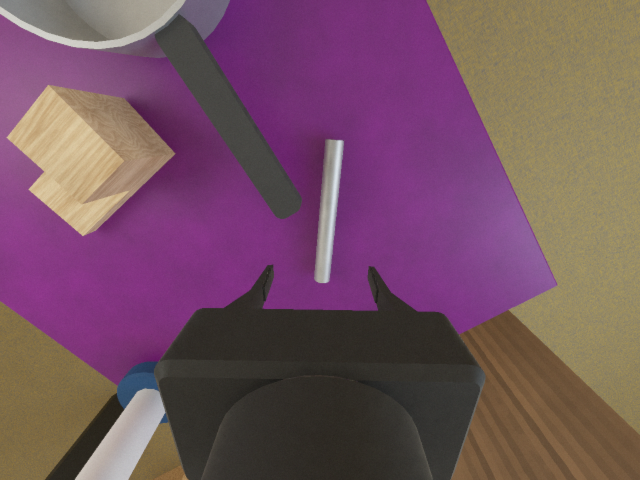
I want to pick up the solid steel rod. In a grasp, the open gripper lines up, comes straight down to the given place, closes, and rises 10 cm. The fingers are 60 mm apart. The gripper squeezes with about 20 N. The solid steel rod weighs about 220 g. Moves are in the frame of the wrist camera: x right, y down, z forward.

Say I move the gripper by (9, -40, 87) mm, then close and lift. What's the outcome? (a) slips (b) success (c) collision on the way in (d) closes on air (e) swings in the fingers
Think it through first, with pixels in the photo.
Open fingertips: (298, 218) and (360, 219)
Their height above the table: 7 mm
Way in: clear.
The fingers overlap it by 9 mm from their tips.
Width at the pads: 16 mm
Once gripped, the pads press on it head-on.
Weight: about 220 g
Center of mass: (327, 216), 3 mm horizontally from the middle of where it's gripped
The pads can hold that.
Answer: b

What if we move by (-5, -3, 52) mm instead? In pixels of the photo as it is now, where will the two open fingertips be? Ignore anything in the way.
(278, 259) and (350, 260)

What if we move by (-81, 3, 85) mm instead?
(204, 263) and (266, 264)

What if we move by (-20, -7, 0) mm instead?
(242, 260) and (336, 261)

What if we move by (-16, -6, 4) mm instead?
(250, 260) and (342, 262)

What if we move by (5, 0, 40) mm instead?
(288, 264) and (364, 266)

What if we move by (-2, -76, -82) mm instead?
(225, 67) and (408, 70)

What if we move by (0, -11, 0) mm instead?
(273, 253) and (367, 255)
